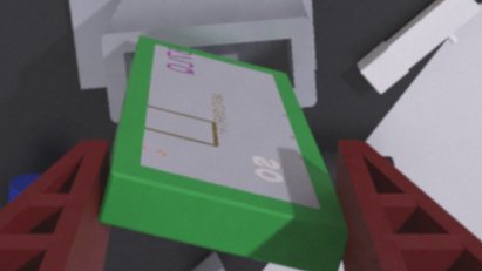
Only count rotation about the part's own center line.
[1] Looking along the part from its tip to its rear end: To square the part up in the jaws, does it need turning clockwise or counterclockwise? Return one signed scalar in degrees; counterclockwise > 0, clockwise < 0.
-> -16
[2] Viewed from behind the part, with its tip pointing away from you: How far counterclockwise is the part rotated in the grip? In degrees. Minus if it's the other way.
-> -16
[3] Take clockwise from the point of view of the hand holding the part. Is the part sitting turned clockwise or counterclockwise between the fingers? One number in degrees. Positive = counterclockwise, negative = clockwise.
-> -16
